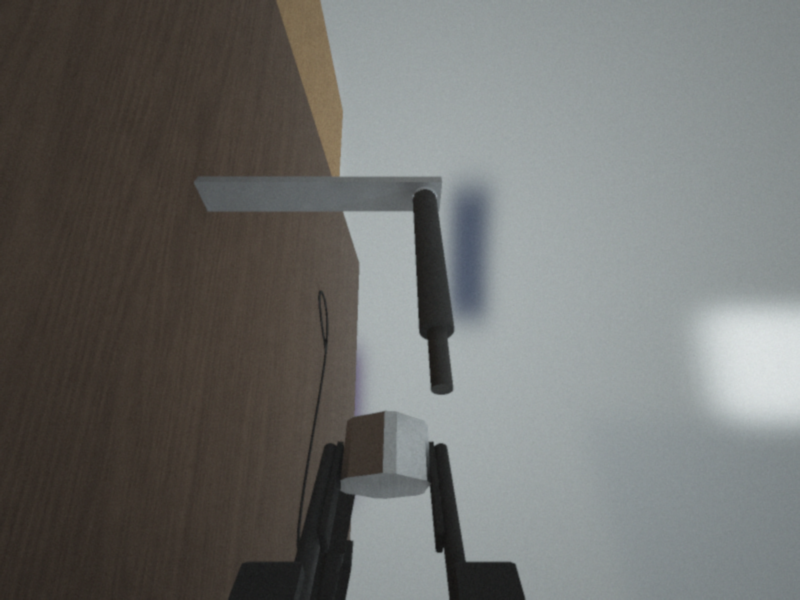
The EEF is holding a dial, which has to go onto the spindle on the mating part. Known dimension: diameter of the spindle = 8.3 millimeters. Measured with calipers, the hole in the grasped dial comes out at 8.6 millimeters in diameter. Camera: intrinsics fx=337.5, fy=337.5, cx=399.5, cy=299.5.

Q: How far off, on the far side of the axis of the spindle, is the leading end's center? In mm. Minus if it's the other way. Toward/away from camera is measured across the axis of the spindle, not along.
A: +18
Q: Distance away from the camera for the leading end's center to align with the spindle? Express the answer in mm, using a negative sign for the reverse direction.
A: -18
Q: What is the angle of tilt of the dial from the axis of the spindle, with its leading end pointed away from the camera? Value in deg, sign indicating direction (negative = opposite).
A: 0
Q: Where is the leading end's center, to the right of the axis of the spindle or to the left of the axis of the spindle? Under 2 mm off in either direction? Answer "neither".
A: left
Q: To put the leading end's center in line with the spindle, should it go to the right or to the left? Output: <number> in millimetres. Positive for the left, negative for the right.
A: -21
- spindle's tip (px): (442, 389)
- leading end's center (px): (386, 428)
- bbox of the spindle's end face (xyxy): [430, 384, 453, 395]
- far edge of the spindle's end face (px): (441, 395)
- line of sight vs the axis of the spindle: 62°
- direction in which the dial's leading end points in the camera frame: [0.00, -0.74, 0.68]
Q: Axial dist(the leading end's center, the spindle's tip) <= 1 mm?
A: no
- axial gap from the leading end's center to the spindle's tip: 7 mm
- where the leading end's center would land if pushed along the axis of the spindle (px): (386, 411)
